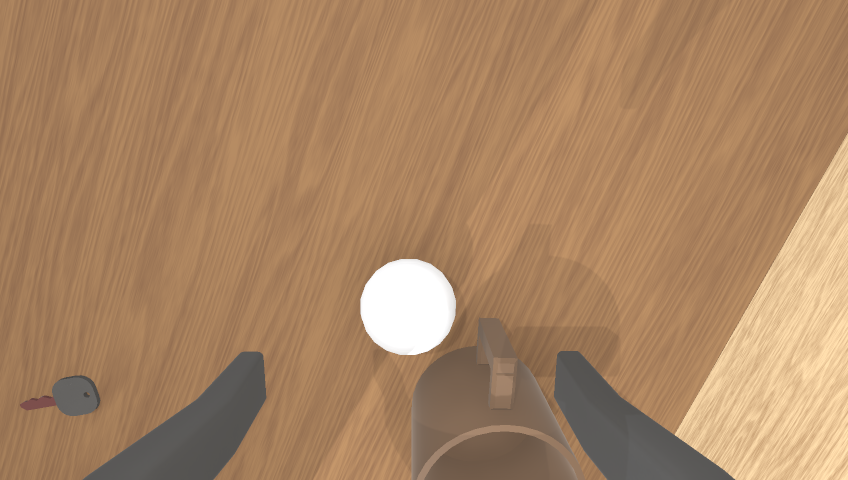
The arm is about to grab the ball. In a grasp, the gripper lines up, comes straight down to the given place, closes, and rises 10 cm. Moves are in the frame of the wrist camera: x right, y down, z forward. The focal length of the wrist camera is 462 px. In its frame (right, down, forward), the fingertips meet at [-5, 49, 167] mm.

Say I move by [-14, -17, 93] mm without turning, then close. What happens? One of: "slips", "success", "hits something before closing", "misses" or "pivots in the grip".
success

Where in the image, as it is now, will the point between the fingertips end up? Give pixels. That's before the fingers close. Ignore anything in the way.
[391, 298]

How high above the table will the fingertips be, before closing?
33 mm
